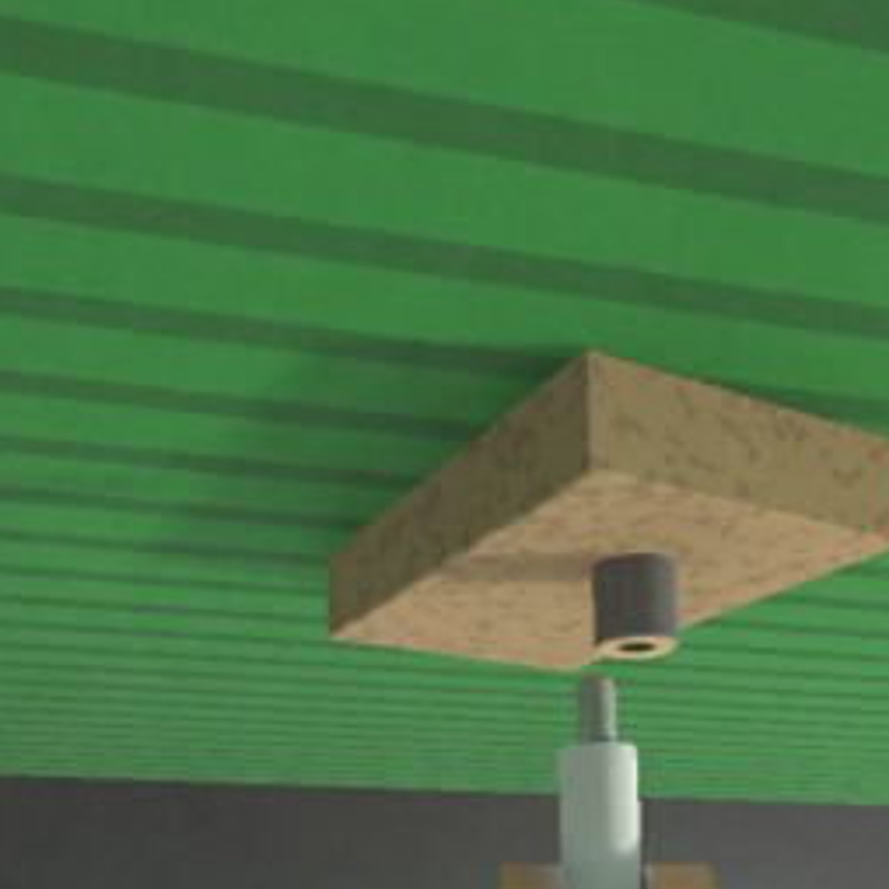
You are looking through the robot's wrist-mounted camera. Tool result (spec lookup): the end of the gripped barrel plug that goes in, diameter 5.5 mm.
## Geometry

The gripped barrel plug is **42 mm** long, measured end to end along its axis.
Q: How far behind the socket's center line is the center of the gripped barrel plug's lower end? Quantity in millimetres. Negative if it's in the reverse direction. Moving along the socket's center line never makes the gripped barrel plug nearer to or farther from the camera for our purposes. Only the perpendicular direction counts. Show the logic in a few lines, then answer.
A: Tip at (594, 676), socket at (636, 647)
Gap along the axis ≈ 3.0 mm
Pushed straight in, it lands at (593, 656)
Its miss has a component of 7.1 px away from the viewer
Scale that way ≈ 1.78 px/mm
Offset = 7.1 / 1.78 = 4.0 mm
So: 4.0
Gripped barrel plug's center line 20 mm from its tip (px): (598, 810)
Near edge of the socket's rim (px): (636, 642)
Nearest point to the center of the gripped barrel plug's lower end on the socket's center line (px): (636, 668)
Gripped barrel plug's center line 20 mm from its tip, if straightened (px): (597, 810)
